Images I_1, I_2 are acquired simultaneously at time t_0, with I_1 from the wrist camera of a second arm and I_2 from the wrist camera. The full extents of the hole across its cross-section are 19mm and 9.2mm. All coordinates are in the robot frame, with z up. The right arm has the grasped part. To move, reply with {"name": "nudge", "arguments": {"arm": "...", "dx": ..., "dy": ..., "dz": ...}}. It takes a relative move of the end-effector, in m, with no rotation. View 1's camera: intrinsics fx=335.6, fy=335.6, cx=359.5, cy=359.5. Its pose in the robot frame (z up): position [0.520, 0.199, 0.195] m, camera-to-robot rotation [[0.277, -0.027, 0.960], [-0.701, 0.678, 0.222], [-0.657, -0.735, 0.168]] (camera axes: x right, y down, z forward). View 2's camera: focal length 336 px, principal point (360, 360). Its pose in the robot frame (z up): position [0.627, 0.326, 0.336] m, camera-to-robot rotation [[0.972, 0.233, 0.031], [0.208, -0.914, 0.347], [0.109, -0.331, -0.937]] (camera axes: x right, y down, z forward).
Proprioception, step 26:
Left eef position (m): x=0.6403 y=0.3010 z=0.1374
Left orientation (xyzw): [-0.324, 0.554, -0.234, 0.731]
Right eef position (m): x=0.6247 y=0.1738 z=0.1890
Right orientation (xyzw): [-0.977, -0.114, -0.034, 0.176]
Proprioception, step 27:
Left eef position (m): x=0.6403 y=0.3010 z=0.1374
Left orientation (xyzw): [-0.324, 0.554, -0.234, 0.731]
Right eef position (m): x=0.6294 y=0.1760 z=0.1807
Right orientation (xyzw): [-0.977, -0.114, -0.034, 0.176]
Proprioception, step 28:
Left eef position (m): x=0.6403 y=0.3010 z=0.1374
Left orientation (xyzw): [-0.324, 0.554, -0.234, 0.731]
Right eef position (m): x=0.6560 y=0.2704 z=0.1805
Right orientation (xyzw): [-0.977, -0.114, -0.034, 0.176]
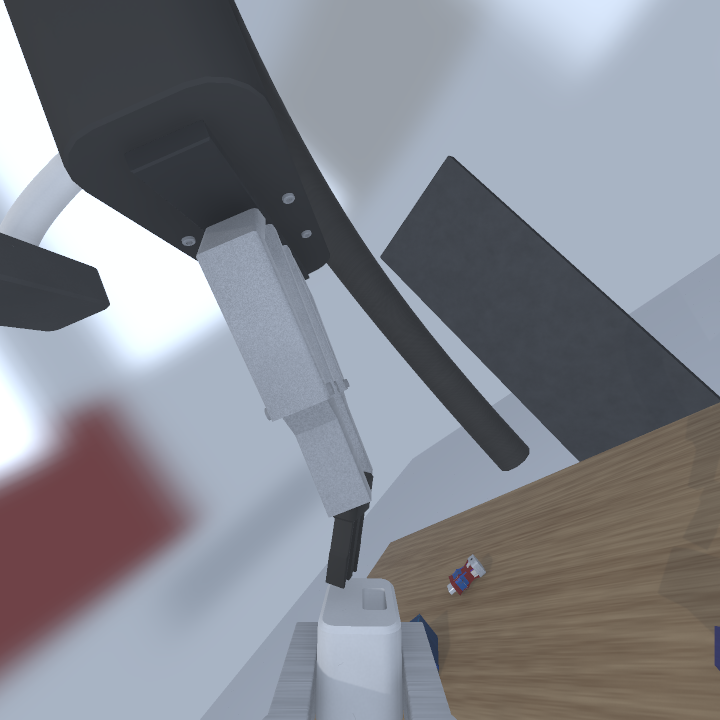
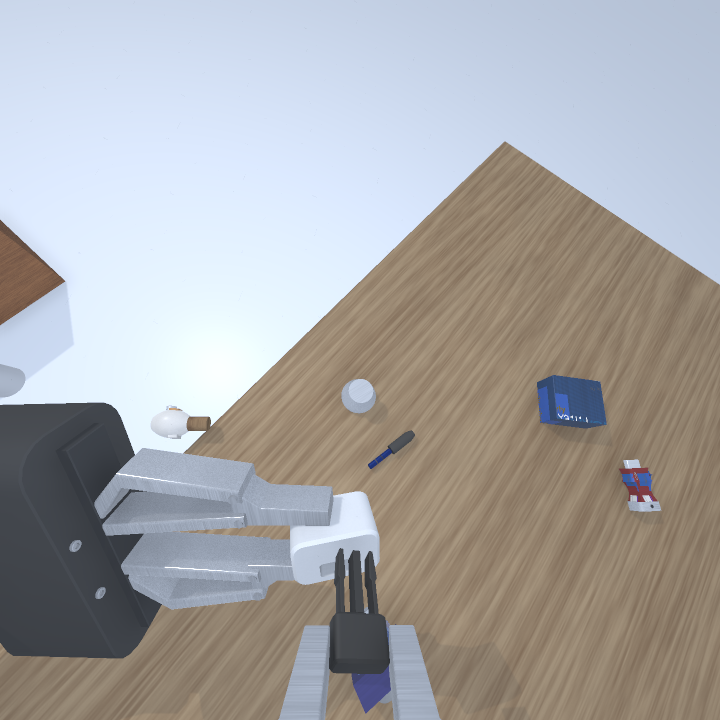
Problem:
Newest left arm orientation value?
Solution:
[-0.324, 0.554, -0.234, 0.731]
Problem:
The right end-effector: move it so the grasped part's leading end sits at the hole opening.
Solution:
{"name": "nudge", "arguments": {"arm": "right", "dx": -0.0044, "dy": -0.0088, "dz": -0.0124}}
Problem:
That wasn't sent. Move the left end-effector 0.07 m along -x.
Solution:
{"name": "nudge", "arguments": {"arm": "left", "dx": -0.0700, "dy": 0.0000, "dz": 0.0000}}
